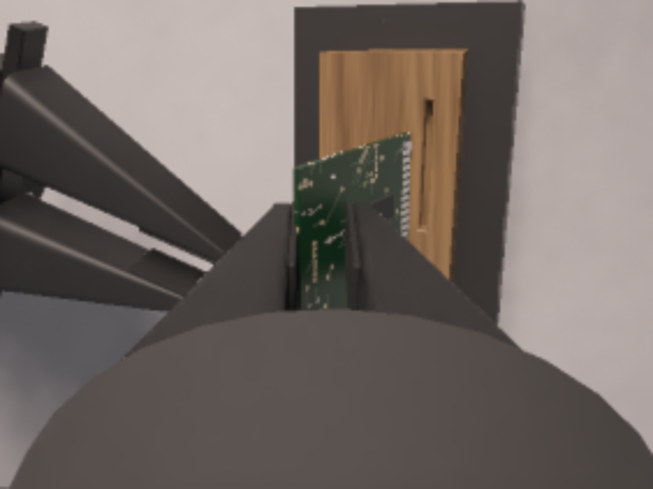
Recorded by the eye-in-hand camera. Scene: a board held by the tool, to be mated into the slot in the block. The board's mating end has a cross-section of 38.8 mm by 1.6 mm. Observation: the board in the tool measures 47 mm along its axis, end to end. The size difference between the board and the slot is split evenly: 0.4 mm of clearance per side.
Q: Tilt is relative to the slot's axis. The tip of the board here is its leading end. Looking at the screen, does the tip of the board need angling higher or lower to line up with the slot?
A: Lower
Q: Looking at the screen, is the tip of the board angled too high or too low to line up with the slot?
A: Too high
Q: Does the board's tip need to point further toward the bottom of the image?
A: Yes
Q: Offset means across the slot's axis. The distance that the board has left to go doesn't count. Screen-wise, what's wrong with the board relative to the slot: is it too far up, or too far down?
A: It's too far down on the screen.
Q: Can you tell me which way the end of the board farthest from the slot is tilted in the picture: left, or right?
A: Left
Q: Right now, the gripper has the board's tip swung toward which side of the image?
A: Right
